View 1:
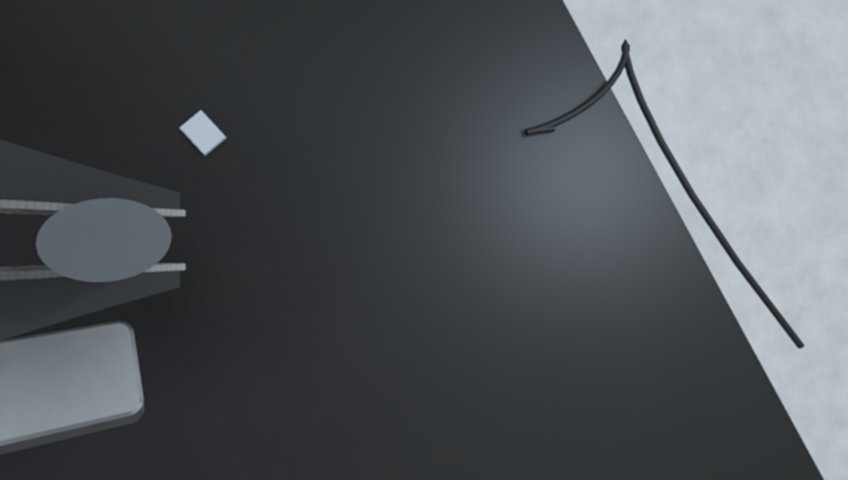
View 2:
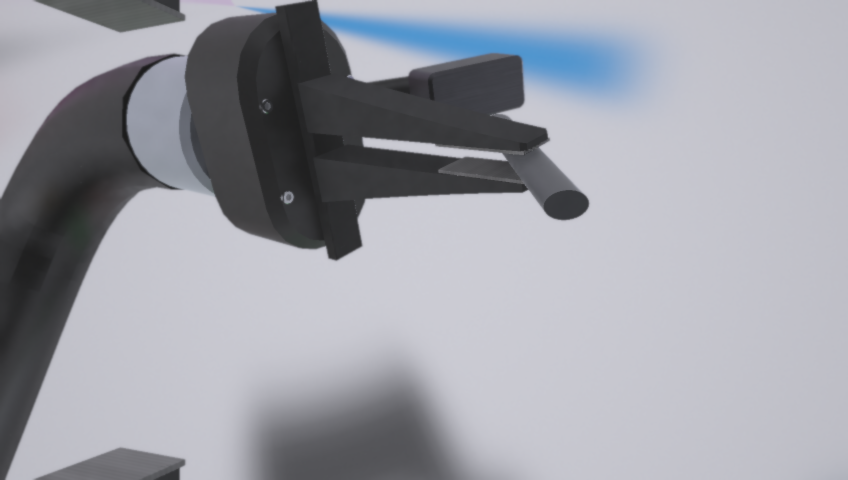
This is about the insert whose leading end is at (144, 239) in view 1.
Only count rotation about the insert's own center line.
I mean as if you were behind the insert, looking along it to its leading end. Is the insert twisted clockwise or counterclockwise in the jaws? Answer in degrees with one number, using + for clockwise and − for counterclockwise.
-6.3
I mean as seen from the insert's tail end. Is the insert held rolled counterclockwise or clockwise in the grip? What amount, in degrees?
6.3° counterclockwise
